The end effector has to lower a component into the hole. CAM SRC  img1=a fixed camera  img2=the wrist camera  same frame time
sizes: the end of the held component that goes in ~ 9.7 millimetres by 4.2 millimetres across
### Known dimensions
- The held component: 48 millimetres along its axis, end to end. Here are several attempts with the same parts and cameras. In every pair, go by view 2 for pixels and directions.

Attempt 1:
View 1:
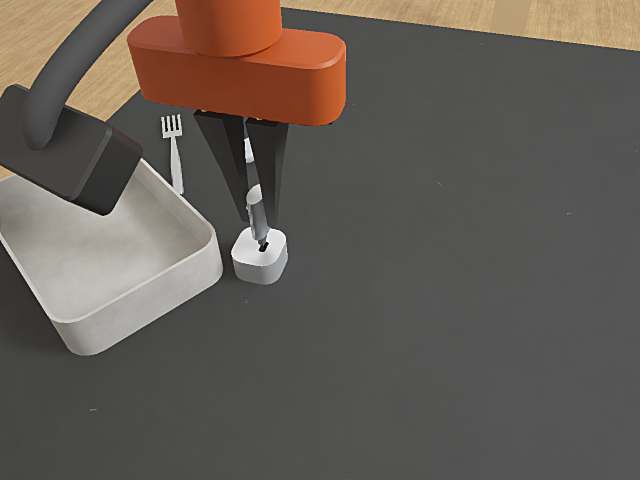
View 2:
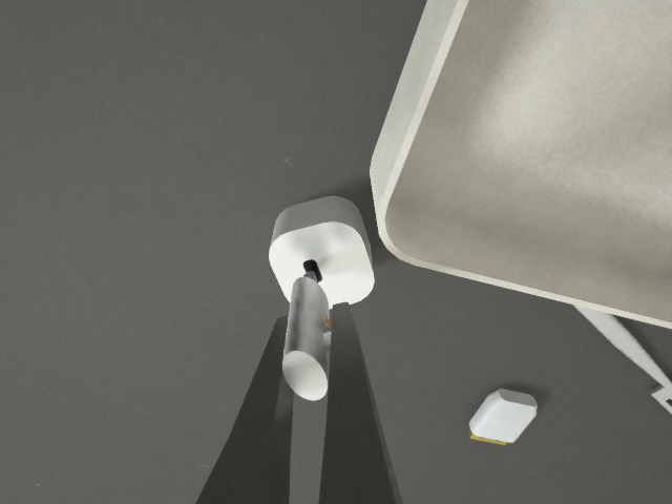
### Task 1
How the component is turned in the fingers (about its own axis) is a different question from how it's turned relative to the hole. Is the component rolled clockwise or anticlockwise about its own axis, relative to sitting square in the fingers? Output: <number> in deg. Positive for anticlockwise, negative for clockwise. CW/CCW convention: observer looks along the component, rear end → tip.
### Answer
0.0
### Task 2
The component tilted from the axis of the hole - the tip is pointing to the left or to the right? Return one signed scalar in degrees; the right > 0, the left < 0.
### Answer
0.0
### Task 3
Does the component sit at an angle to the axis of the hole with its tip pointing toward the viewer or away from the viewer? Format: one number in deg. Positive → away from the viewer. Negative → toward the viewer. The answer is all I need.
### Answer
0.0
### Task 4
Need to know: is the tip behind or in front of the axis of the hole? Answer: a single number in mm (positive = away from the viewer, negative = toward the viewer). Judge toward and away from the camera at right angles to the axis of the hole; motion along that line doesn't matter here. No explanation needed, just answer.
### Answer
0.0
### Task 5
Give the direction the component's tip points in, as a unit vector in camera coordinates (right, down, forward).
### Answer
[0.00, -0.55, 0.84]

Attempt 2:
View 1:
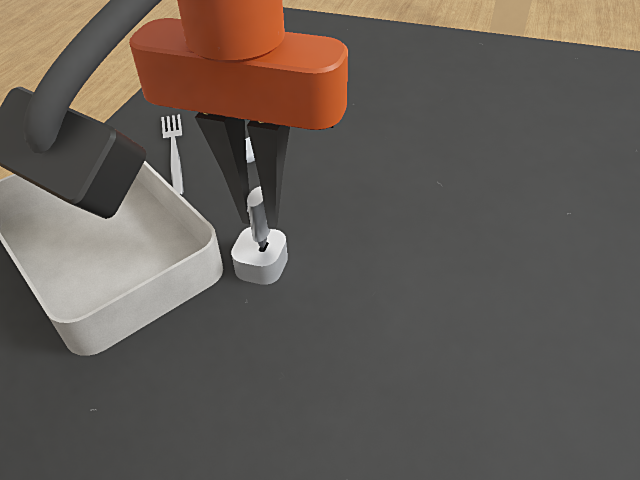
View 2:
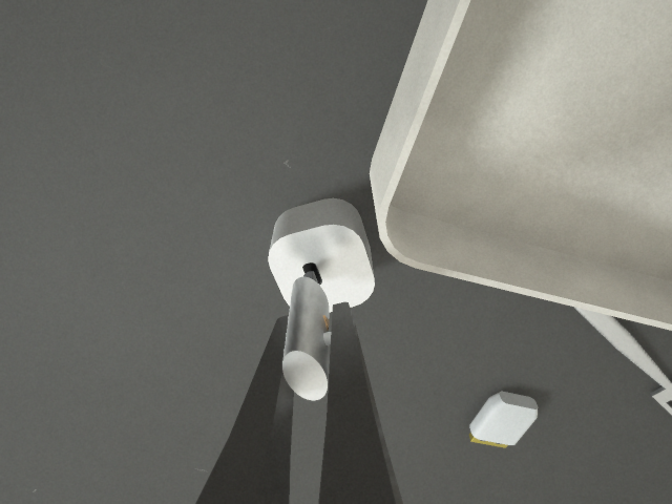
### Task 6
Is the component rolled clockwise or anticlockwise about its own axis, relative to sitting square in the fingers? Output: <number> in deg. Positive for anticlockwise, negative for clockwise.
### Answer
0.0
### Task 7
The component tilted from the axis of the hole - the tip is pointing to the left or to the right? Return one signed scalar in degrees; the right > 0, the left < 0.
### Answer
0.3
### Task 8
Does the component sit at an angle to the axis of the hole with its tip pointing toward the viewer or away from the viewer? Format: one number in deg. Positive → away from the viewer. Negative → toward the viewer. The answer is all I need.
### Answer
-0.2
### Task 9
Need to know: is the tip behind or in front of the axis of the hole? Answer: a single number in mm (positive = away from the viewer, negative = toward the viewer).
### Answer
-0.1
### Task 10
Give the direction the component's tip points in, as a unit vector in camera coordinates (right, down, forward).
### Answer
[0.00, -0.55, 0.84]
